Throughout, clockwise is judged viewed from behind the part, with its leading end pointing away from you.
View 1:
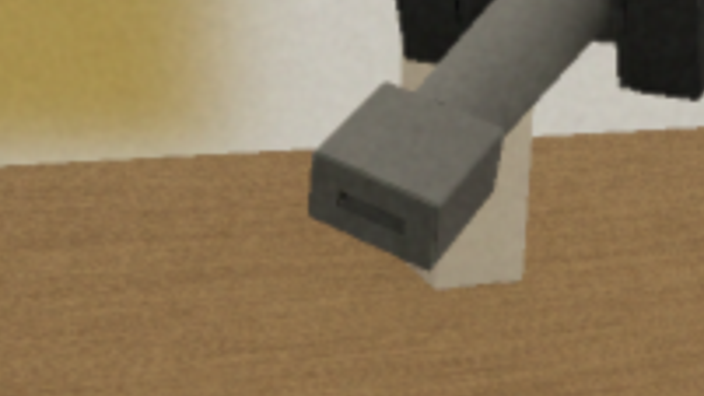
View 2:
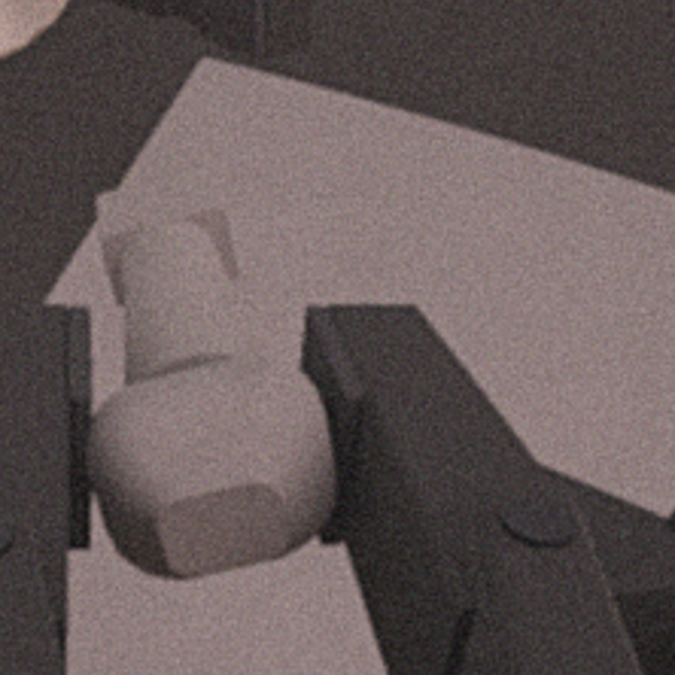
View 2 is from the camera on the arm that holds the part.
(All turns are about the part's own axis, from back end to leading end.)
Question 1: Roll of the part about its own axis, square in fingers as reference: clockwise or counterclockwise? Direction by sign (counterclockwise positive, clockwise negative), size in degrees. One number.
16
